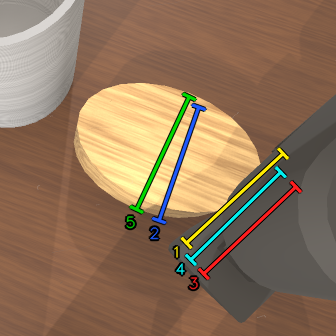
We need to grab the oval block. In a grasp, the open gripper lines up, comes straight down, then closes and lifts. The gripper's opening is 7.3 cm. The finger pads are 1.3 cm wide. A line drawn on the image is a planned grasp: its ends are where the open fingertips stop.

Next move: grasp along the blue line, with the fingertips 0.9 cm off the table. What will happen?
It's held firmly, and lifts cleanly.
